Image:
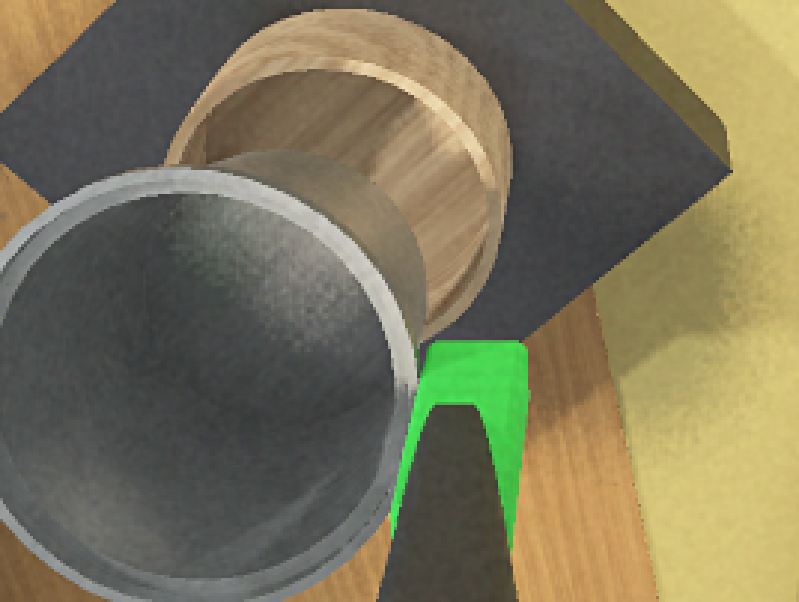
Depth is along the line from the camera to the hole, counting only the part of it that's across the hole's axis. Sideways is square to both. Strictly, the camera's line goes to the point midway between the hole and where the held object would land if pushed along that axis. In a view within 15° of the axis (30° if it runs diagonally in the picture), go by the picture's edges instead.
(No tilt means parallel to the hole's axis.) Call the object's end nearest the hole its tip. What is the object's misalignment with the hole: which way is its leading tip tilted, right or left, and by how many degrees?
Right, 7 degrees

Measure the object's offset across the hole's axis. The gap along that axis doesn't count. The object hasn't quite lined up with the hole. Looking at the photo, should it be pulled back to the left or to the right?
It should be pulled back to the right.

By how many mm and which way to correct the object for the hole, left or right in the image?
1.6 mm right

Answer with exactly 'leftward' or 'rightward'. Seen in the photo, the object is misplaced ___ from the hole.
leftward

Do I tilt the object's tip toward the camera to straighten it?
Yes.

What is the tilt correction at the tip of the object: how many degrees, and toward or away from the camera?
14° toward the camera

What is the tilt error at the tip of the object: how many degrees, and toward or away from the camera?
14° away from the camera

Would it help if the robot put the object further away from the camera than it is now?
No

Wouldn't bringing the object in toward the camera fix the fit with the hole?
Yes
